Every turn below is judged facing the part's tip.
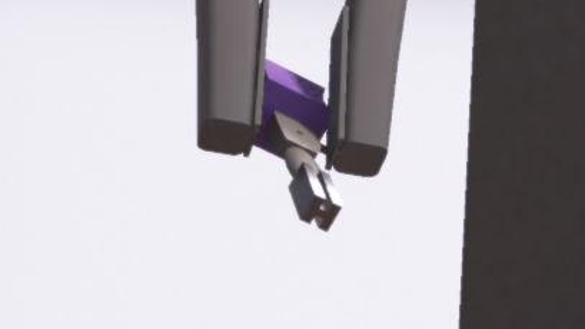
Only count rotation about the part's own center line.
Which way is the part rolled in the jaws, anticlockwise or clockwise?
Clockwise

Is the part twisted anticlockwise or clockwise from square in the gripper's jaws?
Clockwise
